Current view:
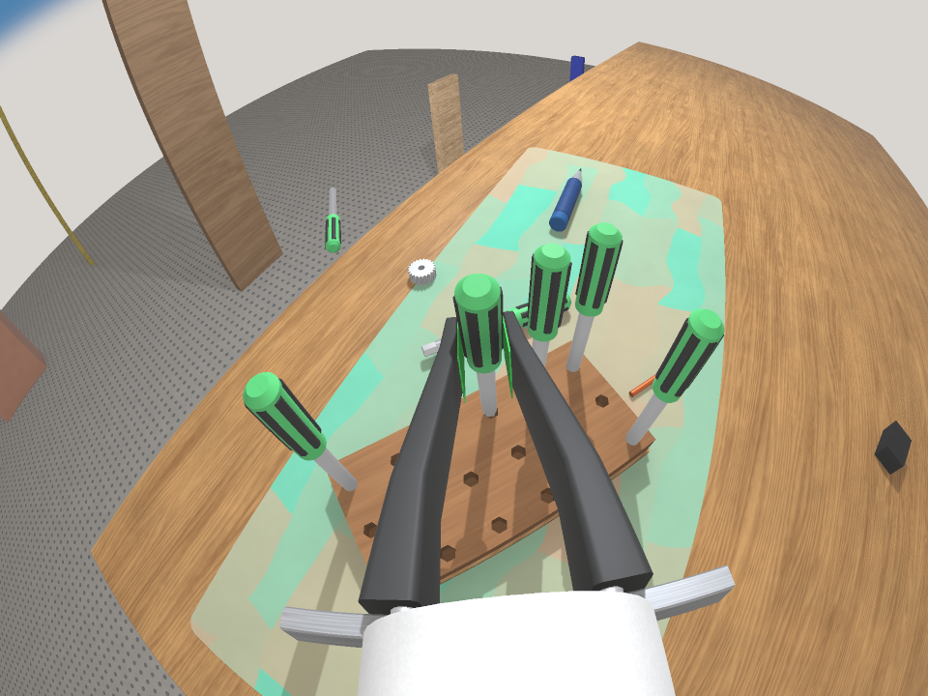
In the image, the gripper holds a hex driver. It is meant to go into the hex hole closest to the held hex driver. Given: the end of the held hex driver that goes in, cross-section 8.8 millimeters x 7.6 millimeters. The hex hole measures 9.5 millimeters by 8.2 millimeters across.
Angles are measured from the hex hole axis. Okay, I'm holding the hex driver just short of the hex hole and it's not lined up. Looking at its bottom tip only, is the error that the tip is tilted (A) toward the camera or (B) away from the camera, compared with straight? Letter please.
B

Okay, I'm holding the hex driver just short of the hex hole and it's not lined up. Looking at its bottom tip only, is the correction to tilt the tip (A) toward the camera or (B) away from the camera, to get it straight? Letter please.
A

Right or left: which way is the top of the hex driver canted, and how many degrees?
Left, 2 degrees

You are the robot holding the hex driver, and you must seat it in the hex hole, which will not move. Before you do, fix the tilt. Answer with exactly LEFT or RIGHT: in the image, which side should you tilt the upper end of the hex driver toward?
RIGHT
